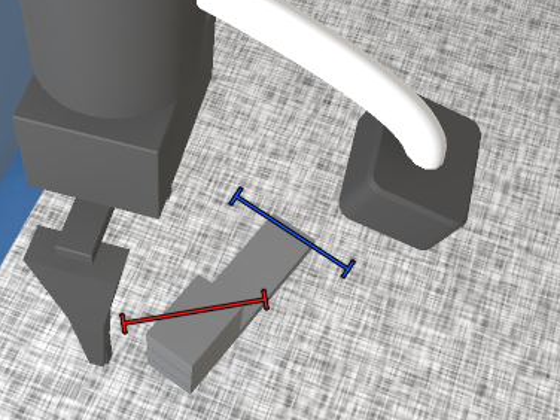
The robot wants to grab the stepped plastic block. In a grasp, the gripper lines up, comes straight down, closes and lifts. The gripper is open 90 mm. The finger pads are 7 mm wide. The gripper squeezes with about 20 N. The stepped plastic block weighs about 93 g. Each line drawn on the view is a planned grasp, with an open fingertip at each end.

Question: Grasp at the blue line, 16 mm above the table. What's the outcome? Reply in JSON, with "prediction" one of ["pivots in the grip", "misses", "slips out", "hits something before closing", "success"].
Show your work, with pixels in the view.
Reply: Open fingertips: (235, 196) and (348, 269)
Way in: clear.
Between the pads: nothing. They close 7 mm short of it.
Answer: {"prediction": "misses"}
